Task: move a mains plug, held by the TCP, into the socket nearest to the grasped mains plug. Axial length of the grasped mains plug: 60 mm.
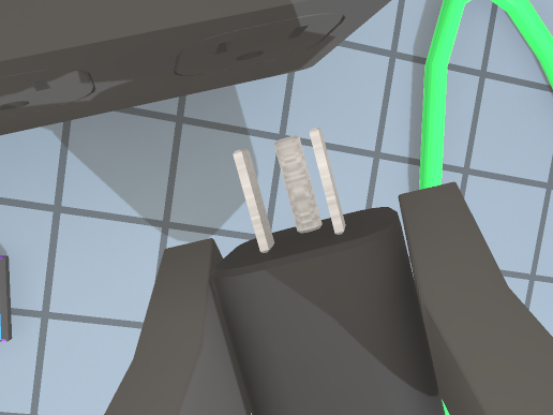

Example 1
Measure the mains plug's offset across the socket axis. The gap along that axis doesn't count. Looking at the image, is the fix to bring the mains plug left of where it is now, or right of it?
The fix is to bring it left.
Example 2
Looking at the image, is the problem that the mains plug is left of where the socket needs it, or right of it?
It's right of it.
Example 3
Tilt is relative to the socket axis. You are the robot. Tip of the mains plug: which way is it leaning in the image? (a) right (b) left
b
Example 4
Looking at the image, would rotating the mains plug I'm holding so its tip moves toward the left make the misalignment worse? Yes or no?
Yes
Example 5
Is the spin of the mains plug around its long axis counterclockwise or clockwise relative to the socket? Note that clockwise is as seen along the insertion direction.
counterclockwise
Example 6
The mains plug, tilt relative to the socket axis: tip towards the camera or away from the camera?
towards
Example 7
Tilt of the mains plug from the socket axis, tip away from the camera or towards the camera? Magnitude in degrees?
towards, 2 degrees
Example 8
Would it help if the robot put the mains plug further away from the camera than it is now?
Yes
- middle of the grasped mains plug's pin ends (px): (281, 138)
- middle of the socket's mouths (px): (255, 47)
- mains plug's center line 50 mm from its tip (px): (351, 404)
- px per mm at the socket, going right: 5.8
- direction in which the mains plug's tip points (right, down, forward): [-0.27, -0.94, -0.20]
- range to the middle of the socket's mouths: 11.6 cm
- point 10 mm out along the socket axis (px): (268, 106)
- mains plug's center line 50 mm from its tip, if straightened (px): (344, 409)
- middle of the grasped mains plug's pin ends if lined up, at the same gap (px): (277, 141)
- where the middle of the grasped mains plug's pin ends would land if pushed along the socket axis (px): (259, 41)
